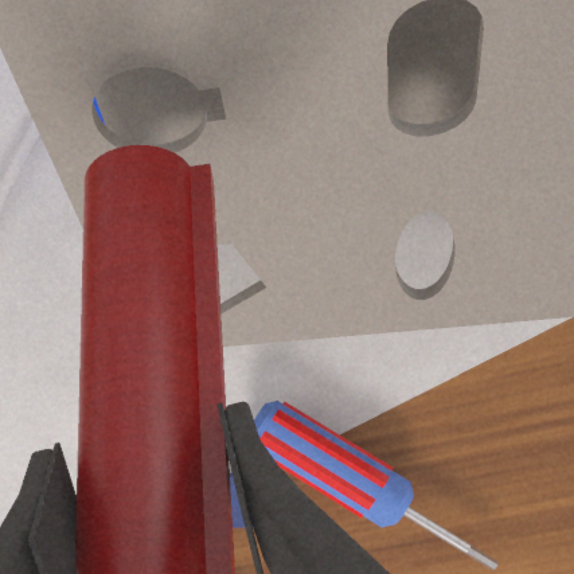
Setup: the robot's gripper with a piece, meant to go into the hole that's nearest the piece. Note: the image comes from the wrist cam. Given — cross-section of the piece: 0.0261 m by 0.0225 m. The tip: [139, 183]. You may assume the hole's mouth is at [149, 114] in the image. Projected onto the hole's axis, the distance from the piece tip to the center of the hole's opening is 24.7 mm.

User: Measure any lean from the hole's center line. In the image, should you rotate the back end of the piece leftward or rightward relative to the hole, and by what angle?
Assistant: Leftward, 4°

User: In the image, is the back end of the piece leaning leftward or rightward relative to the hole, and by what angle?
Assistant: Rightward, 4°

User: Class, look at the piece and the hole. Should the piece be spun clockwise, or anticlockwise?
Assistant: anticlockwise

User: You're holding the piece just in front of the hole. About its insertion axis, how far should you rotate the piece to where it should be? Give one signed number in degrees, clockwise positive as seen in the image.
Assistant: -2°

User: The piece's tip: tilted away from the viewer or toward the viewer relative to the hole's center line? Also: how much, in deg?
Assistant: toward, 3 degrees

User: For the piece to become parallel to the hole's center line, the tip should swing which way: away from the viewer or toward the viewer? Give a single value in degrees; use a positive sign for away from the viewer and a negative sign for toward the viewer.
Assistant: 3

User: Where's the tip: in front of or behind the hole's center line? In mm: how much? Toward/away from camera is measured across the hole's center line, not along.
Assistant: in front, 4.7 mm

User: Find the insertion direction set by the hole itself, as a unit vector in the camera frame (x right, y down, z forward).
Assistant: [0.05, -0.87, 0.48]

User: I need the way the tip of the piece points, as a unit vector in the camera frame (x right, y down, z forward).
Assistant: [-0.01, -0.90, 0.43]

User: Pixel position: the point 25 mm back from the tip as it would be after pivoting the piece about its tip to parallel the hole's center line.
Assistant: [132, 282]

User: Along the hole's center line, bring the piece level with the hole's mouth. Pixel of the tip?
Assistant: [146, 97]
